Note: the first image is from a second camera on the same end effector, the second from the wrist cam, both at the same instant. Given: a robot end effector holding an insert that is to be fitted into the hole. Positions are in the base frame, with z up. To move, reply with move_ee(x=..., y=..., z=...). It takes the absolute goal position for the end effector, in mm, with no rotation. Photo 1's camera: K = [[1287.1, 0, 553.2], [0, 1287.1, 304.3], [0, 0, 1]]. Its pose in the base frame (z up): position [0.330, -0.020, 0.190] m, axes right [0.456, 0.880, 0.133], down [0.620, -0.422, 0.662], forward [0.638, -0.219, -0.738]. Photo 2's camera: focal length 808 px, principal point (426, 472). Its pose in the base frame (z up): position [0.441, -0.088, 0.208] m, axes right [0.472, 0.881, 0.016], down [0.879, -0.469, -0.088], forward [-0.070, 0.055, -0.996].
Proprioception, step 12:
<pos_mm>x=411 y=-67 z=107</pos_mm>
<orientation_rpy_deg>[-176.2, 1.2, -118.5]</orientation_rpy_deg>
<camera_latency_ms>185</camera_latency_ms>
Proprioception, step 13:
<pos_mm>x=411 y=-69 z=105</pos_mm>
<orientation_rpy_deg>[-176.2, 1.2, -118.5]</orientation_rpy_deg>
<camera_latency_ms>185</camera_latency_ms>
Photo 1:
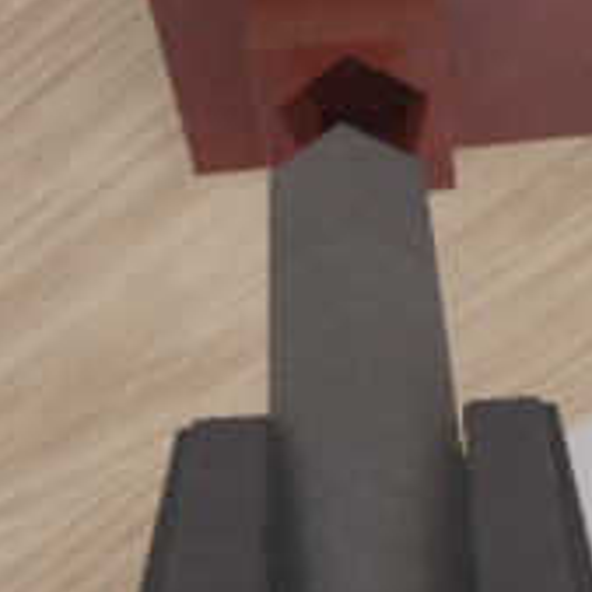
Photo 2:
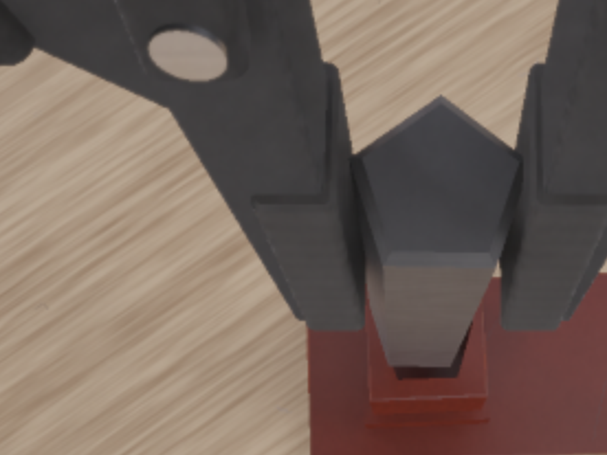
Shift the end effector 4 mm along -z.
move_ee(x=411, y=-69, z=101)
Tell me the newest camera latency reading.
185 ms
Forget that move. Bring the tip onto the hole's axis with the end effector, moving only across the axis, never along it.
move_ee(x=411, y=-68, z=105)
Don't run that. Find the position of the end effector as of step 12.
x=411 y=-67 z=107
